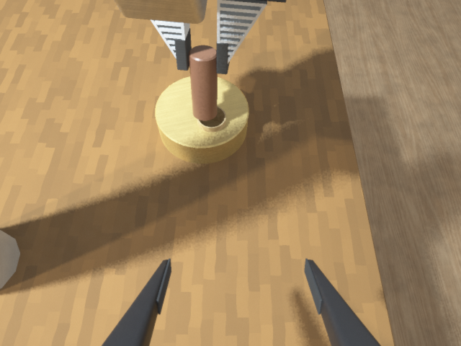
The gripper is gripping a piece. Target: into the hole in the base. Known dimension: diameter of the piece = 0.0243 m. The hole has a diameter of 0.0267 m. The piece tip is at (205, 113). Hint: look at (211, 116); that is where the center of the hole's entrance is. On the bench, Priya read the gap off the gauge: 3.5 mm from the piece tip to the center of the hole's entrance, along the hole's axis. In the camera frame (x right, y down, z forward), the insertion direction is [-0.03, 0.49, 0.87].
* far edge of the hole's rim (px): (210, 106)
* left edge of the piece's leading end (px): (193, 113)
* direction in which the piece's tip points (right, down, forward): [-0.04, 0.63, 0.77]
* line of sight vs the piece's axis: 50°
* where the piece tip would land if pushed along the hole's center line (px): (205, 115)
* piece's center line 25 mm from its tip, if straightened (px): (203, 95)

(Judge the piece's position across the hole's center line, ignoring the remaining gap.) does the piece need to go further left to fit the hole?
no

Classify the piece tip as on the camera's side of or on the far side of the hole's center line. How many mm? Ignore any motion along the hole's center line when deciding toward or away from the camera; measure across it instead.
1 mm to the far side

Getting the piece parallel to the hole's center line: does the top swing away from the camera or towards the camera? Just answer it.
towards
